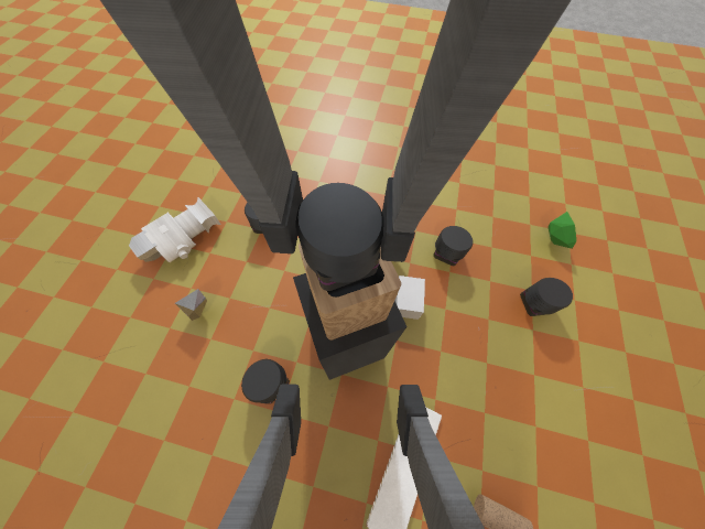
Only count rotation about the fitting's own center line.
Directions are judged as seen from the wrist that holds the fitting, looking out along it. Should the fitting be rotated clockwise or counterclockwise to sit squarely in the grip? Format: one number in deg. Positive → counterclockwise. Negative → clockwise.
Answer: -26.5
